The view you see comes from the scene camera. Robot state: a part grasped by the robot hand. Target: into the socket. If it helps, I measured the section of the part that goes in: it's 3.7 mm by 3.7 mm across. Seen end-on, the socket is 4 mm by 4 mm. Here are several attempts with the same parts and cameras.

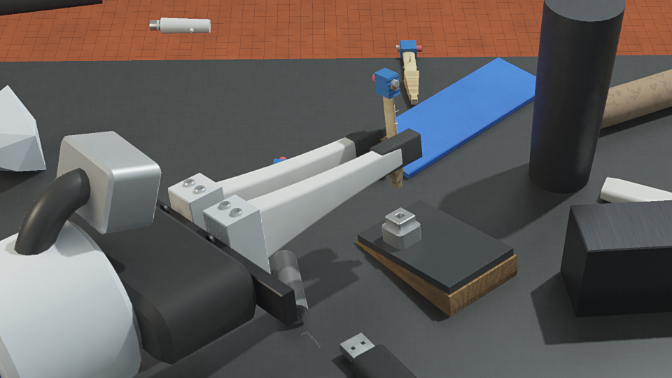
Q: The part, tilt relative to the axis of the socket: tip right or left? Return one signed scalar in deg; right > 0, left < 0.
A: 0

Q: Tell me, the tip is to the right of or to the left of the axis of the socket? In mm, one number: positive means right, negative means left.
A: 0.0

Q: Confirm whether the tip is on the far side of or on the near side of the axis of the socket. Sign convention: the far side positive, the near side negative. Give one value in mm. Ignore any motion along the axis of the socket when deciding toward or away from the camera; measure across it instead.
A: 0.0

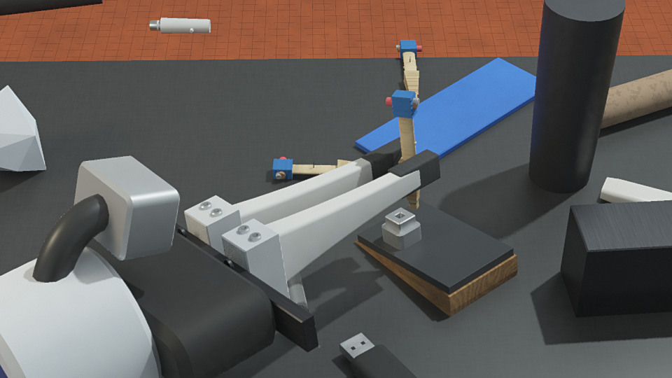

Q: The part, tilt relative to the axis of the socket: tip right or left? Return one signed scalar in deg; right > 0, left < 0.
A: 0

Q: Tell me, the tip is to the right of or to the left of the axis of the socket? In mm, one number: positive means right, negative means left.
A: 7.0

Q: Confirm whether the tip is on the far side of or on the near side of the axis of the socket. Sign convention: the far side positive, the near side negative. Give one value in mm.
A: -7.8

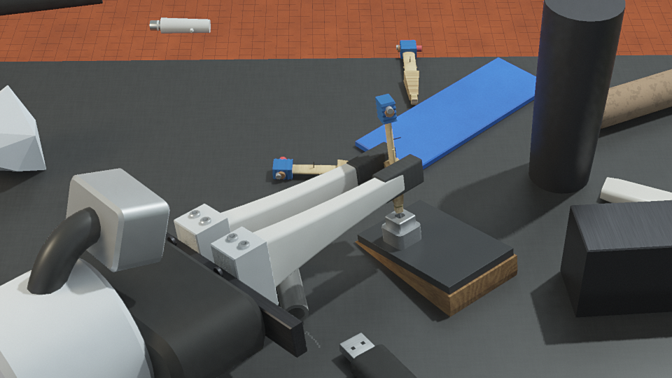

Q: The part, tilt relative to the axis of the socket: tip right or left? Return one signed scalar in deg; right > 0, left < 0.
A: 1

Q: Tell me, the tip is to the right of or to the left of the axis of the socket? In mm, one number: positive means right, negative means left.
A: -0.3

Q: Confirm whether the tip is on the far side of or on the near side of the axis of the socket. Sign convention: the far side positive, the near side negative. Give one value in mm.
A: 1.1

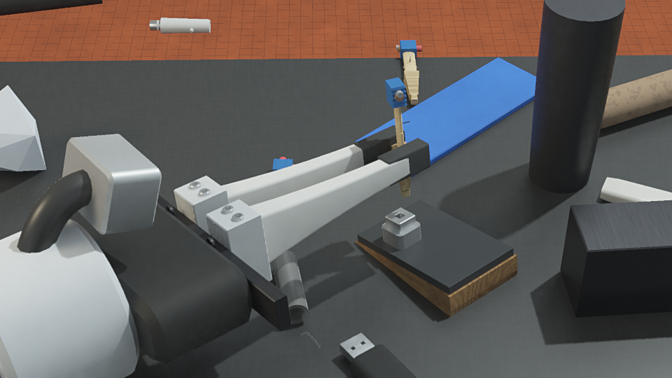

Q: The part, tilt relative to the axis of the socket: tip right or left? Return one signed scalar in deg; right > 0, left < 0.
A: 0

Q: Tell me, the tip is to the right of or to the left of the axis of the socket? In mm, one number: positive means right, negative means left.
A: 3.5

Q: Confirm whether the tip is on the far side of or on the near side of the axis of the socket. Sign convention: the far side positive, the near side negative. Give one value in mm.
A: 3.0

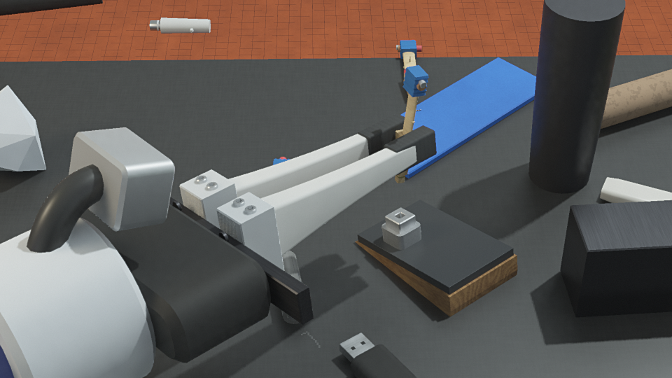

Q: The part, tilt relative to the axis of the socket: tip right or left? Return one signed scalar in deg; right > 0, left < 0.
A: -12

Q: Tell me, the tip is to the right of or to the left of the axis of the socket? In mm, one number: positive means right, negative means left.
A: 1.3

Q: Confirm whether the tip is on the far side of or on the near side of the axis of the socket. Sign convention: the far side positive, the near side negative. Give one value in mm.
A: -1.6

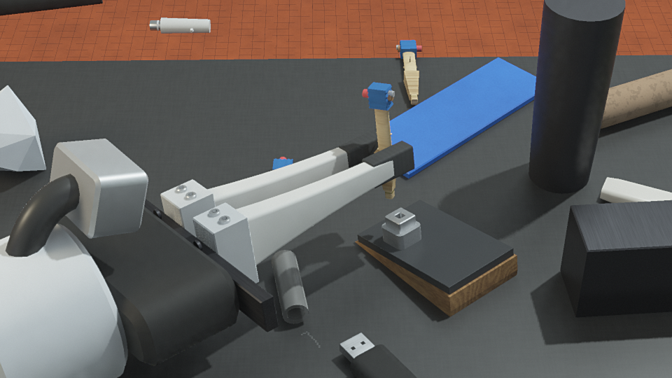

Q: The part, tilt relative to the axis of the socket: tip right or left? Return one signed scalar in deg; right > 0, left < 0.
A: 0

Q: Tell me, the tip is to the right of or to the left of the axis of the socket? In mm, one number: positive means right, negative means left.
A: -3.8

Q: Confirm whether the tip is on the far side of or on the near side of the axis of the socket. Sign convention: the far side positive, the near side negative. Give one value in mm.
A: 7.9

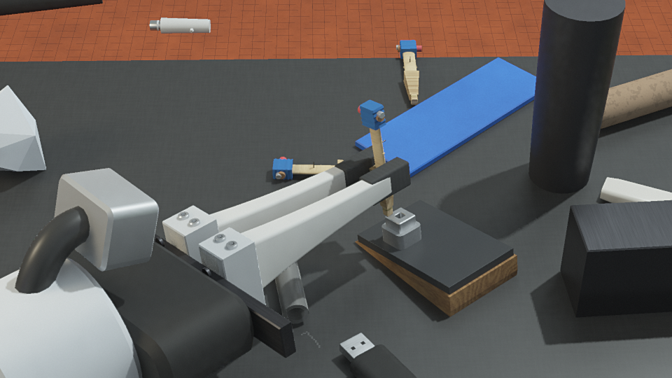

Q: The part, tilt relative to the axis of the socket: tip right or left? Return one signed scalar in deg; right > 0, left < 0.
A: 3

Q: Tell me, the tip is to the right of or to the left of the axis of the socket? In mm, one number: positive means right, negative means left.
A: -5.4

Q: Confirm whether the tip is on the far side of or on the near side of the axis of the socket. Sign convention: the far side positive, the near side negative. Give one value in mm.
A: 2.2

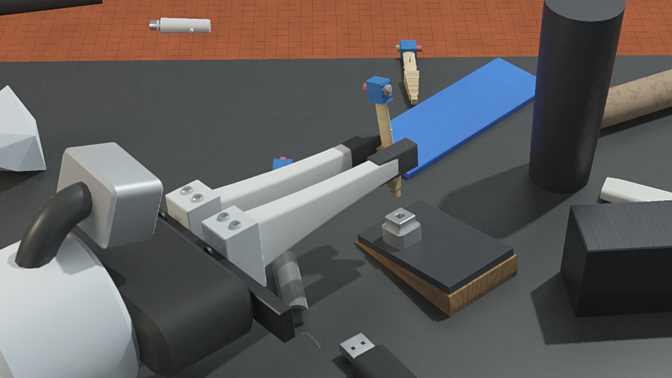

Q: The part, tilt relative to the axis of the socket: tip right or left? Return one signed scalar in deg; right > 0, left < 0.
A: 3

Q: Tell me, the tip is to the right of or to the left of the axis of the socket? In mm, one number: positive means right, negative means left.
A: -0.9

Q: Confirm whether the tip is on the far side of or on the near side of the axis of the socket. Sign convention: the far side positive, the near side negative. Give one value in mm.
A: -0.7
